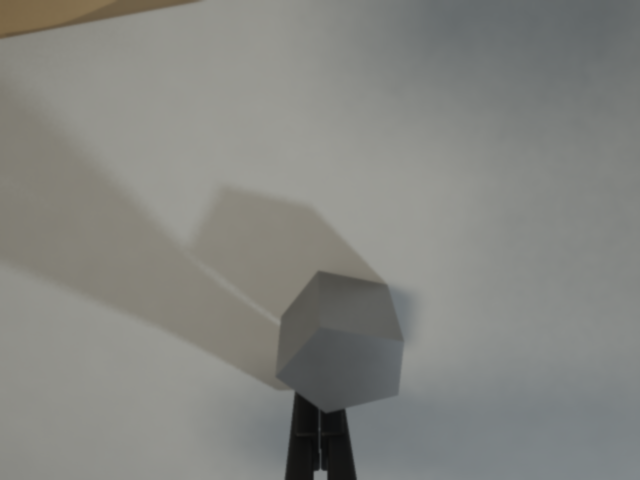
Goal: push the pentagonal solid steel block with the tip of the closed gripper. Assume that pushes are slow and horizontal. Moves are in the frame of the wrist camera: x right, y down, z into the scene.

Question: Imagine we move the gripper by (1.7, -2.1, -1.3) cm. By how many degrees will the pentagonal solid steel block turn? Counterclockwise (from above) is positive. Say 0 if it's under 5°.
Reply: 29

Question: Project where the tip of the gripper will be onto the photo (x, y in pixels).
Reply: (372, 356)
